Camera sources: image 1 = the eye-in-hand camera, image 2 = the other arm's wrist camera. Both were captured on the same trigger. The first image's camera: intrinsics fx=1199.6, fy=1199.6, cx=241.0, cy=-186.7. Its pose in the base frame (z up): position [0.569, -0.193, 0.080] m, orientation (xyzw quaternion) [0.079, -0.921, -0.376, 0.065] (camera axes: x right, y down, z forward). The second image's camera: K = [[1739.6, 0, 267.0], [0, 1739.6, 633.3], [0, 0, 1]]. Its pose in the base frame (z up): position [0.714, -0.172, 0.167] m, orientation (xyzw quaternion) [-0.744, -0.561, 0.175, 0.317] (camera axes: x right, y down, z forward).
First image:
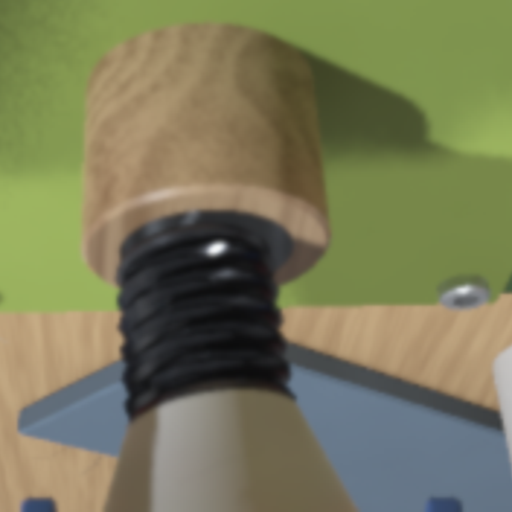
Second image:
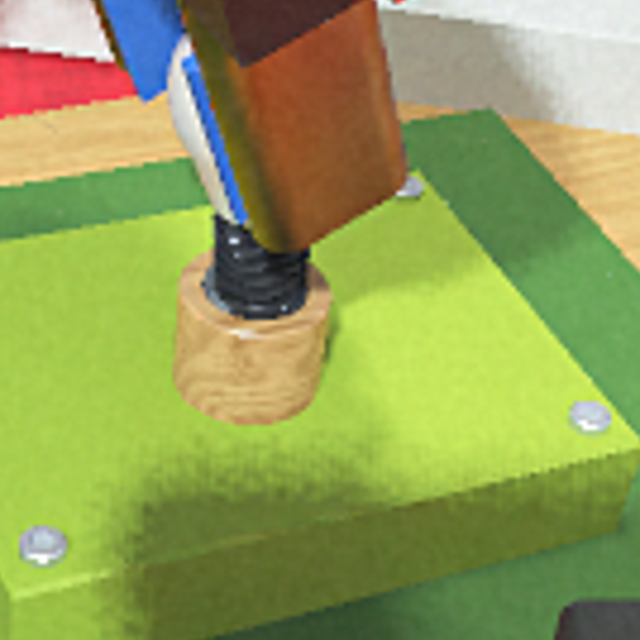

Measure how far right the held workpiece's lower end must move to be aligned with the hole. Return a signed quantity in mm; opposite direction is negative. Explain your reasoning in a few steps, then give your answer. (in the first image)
Leading end at (193, 260), hole at (206, 251)
Gap along the axis ≈ 0.6 mm
Pushed straight in, it lands at (193, 252)
Its miss has a component of 13.5 px left
Scale that way ≈ 13.37 px/mm
Offset = 13.5 / 13.37 = 1.0 mm
Final answer: 1.0
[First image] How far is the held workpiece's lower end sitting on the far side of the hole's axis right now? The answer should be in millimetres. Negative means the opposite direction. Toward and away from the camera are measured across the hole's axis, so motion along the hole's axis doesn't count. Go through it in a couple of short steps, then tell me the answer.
The first image: leading end at (193, 260), hole at (206, 251)
The second image: leading end at (260, 287), hole at (255, 287)
Let g be the gap along the axis, d the offset away from the first image's camera, and s the offset to the right in the first image
s ≈ -1.0 mm
In the first image it looks 0.6 mm out along the axis: 0.9 g + 0.43 d = 0.6
In the second image it looks 0.6 mm across the axis (right is positive): 0.84 d - 0.54 s = 0.6
Solving: g = 0.6 mm, d = 0.1 mm
Final answer: 0.1
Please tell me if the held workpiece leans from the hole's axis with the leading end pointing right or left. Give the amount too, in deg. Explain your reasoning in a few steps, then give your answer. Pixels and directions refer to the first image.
Leading end at (193, 260)
10 mm back along its center line: (209, 397)
If it were straight, that would be at (198, 400)
The difference has a component of 11.4 px right
At about 14.62 px/mm, that's 11.4 / 14.62 = 0.8 mm
Its tail end leans asin(0.8 / 10) = 5° that way, so its leading end points left
Final answer: left, 5°
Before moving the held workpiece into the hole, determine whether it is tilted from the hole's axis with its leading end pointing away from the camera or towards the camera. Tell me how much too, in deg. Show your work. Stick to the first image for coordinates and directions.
Leading end at (193, 260)
10 mm back along its center line: (209, 397)
If it were straight, that would be at (198, 400)
The difference has a component of 1.8 px towards the camera
At about 5.37 px/mm, that's 1.8 / 5.37 = 0.3 mm
Its tail end leans asin(0.3 / 10) = 2° that way, so its leading end points away from the camera
Final answer: away, 2°
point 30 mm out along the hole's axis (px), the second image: (280, 63)
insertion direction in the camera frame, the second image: [-0.10, 0.67, 0.74]
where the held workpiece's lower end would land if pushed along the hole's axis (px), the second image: (259, 291)
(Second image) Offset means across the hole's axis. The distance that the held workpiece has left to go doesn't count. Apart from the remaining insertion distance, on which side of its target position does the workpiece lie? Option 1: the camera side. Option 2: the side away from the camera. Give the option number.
1
